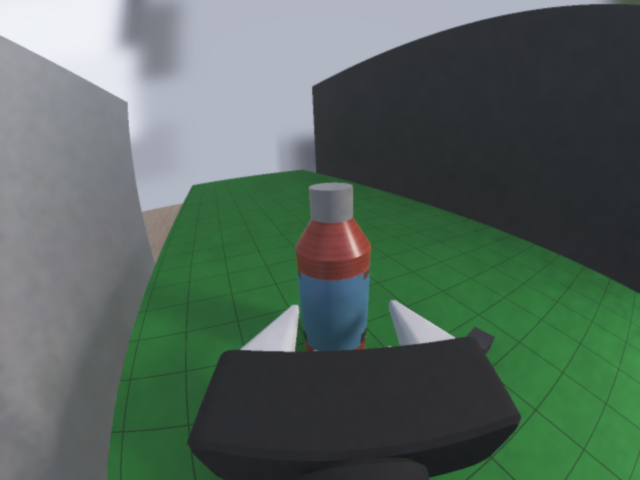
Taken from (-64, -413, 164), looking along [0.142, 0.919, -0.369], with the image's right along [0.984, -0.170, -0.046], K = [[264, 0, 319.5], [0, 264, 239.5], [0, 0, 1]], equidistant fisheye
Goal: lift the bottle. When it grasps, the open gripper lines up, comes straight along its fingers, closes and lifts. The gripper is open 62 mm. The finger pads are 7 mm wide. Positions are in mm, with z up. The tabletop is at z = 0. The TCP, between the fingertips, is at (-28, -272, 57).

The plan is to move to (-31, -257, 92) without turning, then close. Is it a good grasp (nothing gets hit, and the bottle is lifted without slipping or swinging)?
Yes

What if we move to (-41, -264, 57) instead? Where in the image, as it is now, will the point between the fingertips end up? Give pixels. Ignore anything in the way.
(323, 303)

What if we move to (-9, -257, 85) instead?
(365, 257)

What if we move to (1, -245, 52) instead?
(371, 287)

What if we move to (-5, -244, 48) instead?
(362, 291)
